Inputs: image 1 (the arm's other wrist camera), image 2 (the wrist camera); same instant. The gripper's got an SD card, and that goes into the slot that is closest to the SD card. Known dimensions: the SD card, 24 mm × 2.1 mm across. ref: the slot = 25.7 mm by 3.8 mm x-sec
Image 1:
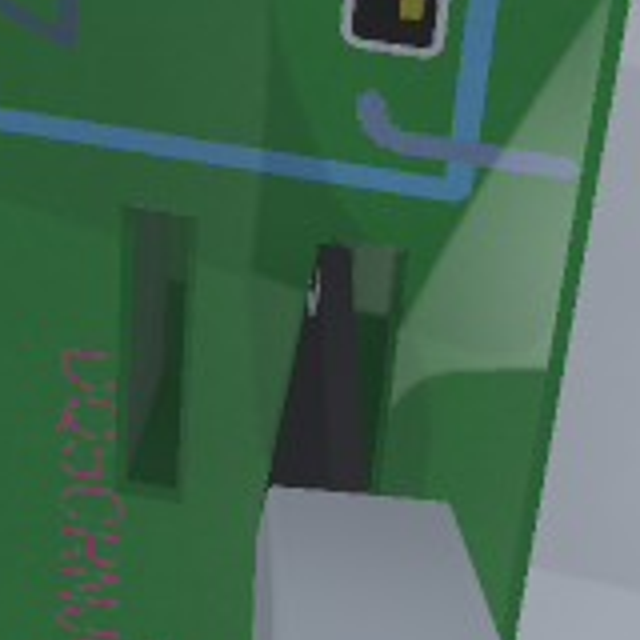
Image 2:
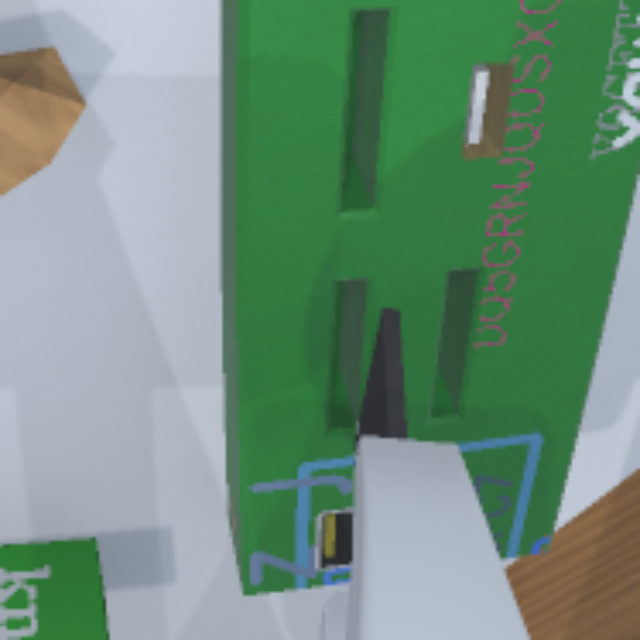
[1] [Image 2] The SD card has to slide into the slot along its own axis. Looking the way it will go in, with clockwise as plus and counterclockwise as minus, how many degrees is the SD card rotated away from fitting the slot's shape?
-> +6°
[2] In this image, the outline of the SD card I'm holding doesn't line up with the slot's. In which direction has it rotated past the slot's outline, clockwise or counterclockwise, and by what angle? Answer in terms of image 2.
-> Clockwise, 6°.
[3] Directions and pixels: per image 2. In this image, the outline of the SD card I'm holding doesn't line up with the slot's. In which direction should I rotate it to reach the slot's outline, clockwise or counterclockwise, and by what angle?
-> Counterclockwise, 6°.
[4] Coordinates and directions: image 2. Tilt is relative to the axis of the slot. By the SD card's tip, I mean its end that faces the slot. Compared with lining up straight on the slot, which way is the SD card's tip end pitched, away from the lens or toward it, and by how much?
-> Away from the lens, 3°
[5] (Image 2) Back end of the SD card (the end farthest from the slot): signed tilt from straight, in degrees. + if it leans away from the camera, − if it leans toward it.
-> -3°
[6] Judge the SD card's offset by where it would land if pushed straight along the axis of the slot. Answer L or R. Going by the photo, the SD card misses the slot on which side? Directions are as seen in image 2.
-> R
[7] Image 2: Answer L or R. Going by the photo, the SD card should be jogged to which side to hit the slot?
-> L
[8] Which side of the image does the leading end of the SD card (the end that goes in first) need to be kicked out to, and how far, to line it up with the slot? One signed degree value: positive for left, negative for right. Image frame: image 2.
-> 11°
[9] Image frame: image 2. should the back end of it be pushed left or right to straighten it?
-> right
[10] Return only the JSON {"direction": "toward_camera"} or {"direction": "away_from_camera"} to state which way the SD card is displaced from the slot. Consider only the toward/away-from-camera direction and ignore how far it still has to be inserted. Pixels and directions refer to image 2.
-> {"direction": "away_from_camera"}
